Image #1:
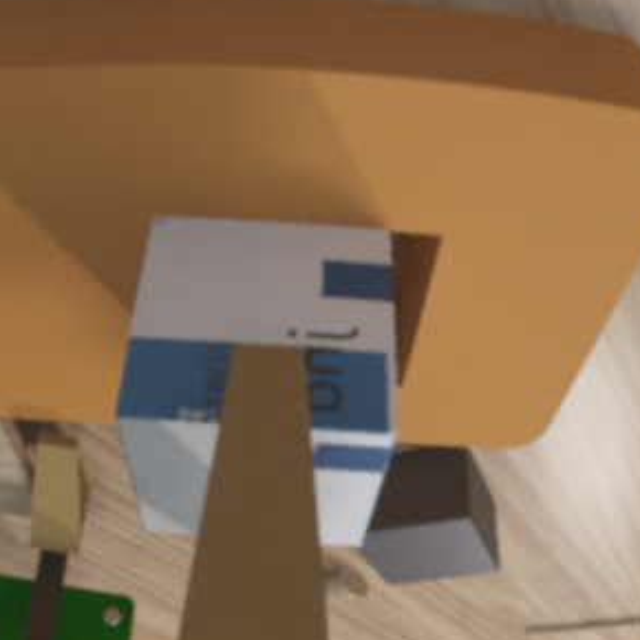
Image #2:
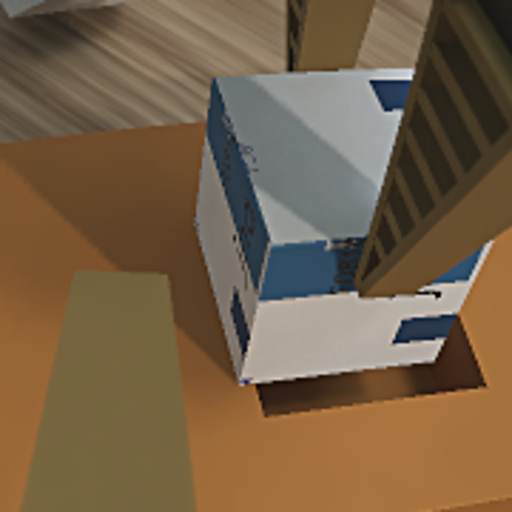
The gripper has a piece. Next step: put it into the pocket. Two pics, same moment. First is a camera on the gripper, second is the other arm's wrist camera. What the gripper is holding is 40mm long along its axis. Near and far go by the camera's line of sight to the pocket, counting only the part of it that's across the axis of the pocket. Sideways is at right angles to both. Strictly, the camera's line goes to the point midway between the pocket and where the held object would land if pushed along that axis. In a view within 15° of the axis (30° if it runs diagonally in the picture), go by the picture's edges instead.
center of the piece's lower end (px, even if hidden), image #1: (268, 296)
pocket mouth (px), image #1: (301, 311)
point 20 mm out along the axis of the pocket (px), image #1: (297, 400)
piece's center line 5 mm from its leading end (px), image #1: (267, 317)
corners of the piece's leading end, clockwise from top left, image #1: (156, 216), (386, 230), (360, 364), (172, 352)
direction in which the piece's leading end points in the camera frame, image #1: [0.08, -0.86, 0.50]
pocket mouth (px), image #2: (346, 302)
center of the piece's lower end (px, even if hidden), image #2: (311, 290)
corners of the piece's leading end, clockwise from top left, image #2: (196, 225), (372, 209), (430, 360), (240, 384)
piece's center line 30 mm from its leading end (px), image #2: (341, 186)
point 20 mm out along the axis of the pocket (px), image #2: (368, 237)
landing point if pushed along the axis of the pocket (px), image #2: (311, 290)
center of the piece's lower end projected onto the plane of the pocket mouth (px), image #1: (268, 296)

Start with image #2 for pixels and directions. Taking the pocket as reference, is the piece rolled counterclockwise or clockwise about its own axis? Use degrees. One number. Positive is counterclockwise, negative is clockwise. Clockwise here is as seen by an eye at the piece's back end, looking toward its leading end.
0

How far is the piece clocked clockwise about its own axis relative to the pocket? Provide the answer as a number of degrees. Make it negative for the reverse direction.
0

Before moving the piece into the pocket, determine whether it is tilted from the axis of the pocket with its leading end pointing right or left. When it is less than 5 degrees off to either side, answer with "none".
none

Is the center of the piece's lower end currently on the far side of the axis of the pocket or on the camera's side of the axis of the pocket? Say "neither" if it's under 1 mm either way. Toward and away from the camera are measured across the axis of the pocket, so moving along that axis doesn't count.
neither

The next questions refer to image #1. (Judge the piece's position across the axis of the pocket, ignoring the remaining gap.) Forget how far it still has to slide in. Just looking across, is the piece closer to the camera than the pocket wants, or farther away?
closer

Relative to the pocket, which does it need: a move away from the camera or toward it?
away
